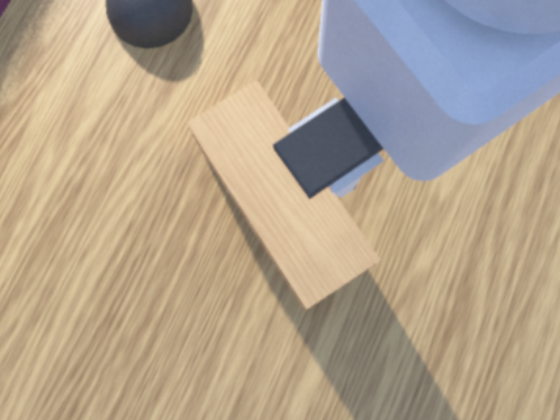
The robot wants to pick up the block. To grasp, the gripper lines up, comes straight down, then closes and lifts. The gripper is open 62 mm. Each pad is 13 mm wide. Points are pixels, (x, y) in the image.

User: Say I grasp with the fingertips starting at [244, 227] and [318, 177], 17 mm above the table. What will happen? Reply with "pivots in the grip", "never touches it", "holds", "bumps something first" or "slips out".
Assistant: holds
